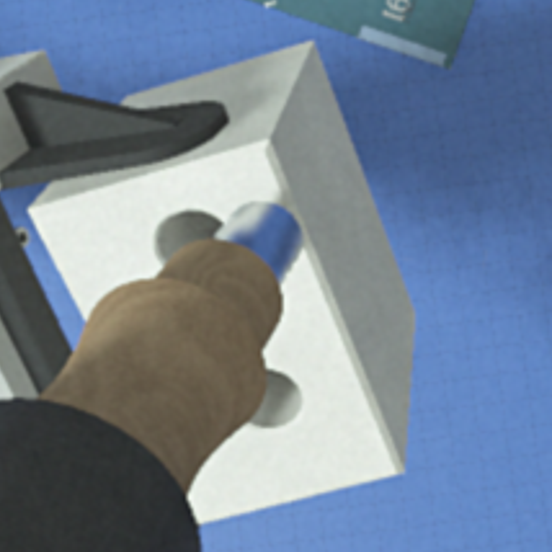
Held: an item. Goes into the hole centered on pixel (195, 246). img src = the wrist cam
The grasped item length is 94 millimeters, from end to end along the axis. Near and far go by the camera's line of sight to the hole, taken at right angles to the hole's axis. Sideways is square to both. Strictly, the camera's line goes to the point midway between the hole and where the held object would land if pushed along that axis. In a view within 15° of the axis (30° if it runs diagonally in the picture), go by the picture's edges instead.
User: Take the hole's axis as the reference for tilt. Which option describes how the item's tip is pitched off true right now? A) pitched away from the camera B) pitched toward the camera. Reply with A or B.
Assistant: B
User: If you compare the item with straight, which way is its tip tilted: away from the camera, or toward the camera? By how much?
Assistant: Toward the camera, 4.1 degrees
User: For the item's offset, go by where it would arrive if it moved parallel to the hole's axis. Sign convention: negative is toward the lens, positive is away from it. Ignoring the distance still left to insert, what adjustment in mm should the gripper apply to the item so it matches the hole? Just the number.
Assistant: 12.0
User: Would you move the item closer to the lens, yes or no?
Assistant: No
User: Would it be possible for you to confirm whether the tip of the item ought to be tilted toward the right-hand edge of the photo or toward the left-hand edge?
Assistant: It ought to be tilted toward the left-hand edge.
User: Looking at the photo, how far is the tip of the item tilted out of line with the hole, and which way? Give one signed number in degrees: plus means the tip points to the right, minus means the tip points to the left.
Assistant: 8.2°
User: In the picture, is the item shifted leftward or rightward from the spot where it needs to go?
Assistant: It's shifted rightward.
